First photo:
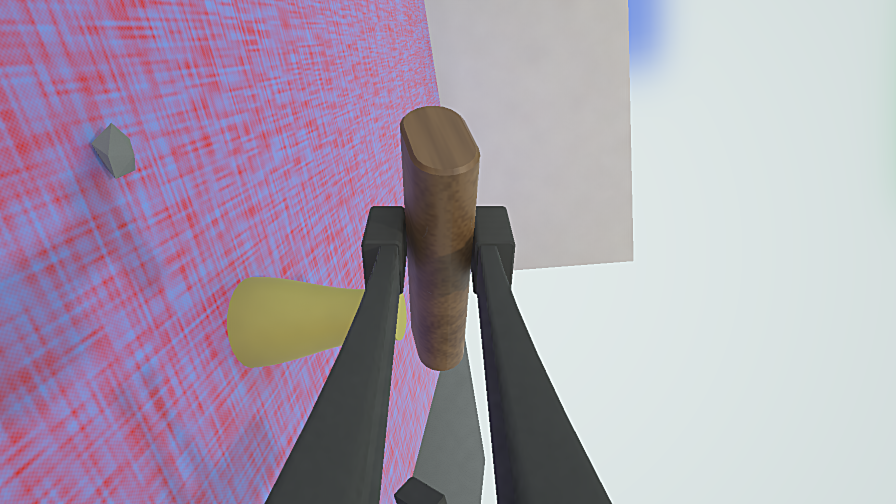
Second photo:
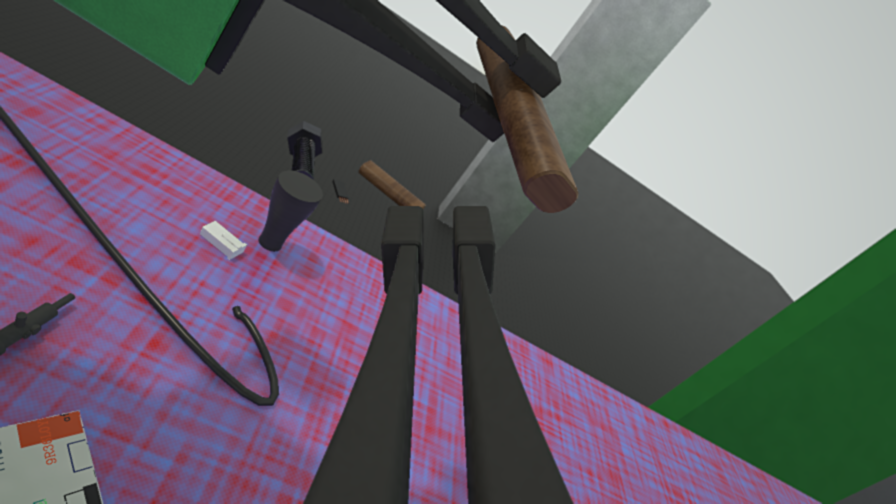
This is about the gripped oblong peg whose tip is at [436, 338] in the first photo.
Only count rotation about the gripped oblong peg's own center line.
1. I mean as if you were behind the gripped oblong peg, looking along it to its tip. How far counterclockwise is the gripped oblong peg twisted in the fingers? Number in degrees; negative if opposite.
+14
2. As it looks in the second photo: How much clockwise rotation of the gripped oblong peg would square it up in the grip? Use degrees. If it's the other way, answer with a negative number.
-14
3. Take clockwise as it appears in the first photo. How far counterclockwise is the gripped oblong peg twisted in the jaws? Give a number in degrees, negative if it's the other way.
+14
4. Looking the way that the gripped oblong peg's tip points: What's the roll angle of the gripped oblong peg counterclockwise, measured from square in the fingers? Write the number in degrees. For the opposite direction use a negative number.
+14
